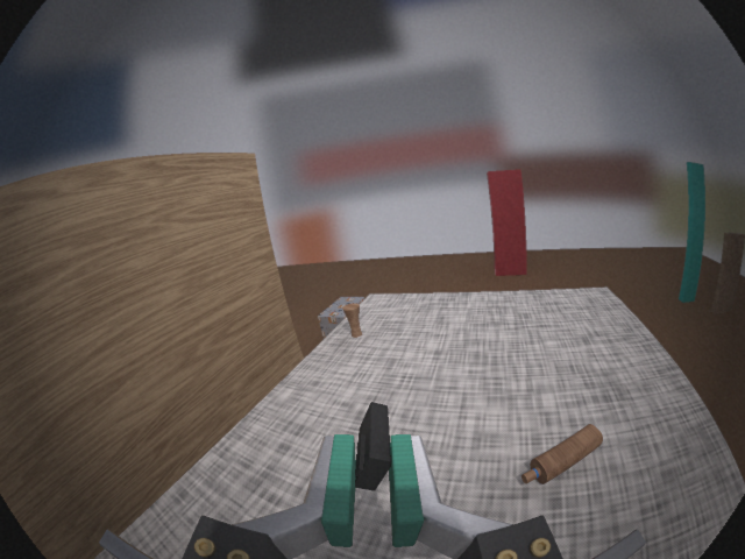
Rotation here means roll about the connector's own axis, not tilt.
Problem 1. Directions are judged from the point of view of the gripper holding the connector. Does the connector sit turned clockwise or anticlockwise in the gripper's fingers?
Clockwise
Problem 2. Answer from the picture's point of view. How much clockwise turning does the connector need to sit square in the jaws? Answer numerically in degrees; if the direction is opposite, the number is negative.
-18
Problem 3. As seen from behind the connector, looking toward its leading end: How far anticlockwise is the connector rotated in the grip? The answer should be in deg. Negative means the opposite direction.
-18
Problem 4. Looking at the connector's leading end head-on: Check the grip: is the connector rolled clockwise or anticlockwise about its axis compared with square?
Anticlockwise
